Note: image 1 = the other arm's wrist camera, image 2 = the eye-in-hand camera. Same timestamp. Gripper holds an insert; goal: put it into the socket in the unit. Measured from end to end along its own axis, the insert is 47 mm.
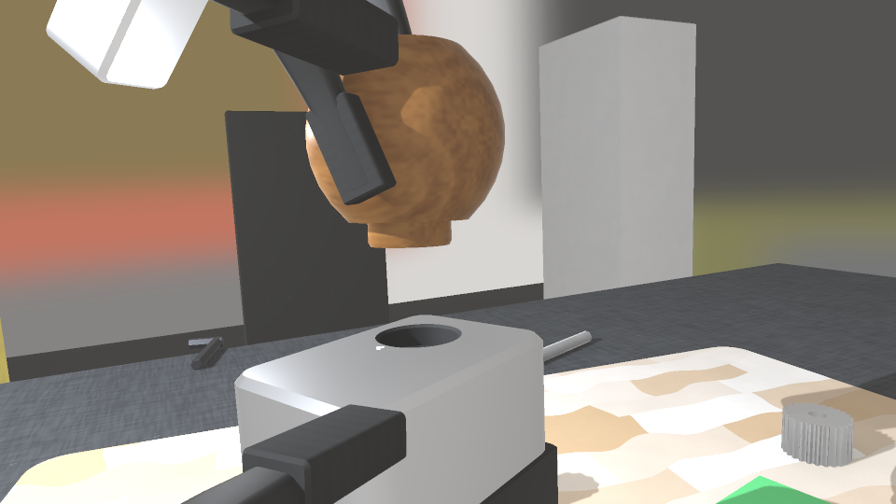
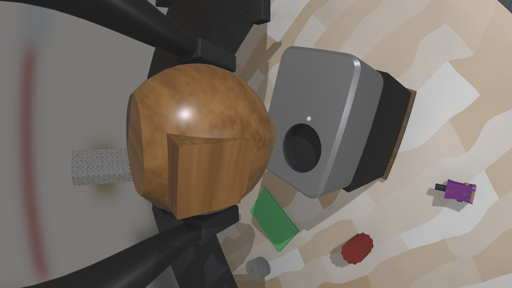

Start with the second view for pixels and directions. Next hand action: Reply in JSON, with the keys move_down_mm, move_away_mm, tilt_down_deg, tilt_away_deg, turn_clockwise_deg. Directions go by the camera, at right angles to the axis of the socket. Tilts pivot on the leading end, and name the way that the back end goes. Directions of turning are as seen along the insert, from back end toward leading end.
{"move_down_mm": 6.4, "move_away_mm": -1.2, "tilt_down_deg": -3, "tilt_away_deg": 0, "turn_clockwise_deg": 0}
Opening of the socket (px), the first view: (418, 335)
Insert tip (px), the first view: (410, 245)
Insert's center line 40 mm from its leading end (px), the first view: (404, 82)
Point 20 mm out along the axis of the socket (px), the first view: (415, 261)
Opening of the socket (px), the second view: (300, 148)
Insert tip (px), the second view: (257, 134)
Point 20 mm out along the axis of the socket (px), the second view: (269, 150)
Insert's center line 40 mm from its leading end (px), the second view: (156, 142)
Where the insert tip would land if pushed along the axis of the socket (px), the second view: (298, 134)
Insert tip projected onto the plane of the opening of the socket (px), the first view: (415, 341)
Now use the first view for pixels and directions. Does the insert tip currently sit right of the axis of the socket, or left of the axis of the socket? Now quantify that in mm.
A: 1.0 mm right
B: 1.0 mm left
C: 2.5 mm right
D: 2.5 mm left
B
